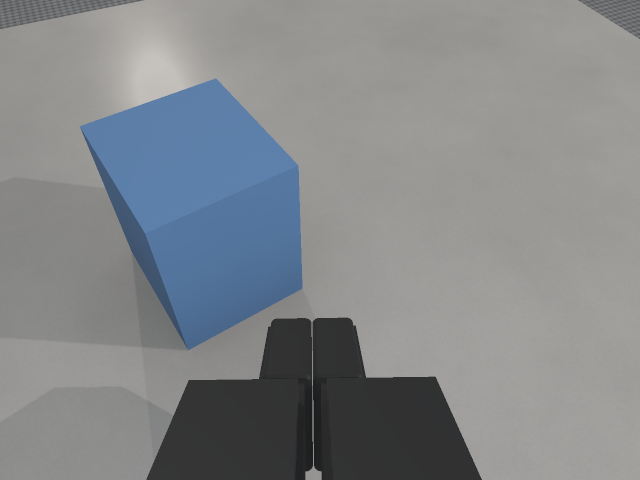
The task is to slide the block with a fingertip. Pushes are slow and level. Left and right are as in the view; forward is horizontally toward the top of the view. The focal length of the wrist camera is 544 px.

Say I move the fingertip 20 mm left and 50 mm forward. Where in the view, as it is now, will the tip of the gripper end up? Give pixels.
(246, 204)

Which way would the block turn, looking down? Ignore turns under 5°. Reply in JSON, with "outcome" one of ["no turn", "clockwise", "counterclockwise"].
{"outcome": "counterclockwise"}

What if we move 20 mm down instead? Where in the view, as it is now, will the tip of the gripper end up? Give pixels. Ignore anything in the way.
(312, 395)

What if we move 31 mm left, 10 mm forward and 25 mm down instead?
(201, 368)

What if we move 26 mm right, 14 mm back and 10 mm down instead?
(423, 433)
